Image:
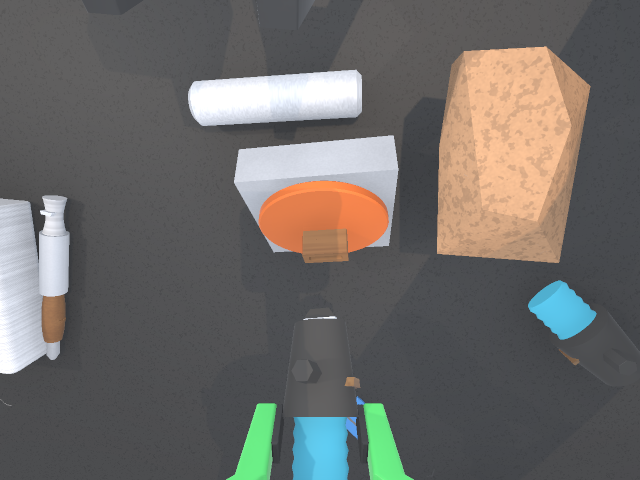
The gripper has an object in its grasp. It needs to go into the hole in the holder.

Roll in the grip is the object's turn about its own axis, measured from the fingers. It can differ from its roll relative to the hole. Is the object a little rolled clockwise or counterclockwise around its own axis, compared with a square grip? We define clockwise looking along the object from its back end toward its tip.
counterclockwise

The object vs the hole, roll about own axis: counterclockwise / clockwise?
counterclockwise

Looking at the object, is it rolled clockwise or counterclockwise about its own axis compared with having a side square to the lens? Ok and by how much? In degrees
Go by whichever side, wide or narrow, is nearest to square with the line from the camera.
counterclockwise, 18°

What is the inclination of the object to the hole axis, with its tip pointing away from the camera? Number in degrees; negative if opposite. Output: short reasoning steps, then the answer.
If it were straight, the object would be seen about 74° from end-on
It's seen about 74° from end-on
Its back end leans 74 - 74 = 0°
Answer: 0

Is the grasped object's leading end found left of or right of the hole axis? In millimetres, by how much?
left, 2.3 mm

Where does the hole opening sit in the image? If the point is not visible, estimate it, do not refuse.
(325, 257)

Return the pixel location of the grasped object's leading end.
(319, 308)

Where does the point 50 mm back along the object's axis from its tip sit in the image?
(319, 467)

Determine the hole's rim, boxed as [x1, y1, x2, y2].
[309, 255, 342, 260]

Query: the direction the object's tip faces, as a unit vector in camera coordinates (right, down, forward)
[0.00, -0.88, 0.47]

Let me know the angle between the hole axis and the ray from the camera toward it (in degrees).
65°

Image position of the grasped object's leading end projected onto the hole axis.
(326, 306)

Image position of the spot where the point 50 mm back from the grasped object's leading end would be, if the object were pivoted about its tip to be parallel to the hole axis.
(319, 467)

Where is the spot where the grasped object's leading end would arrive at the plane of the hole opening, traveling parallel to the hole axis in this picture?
(319, 260)
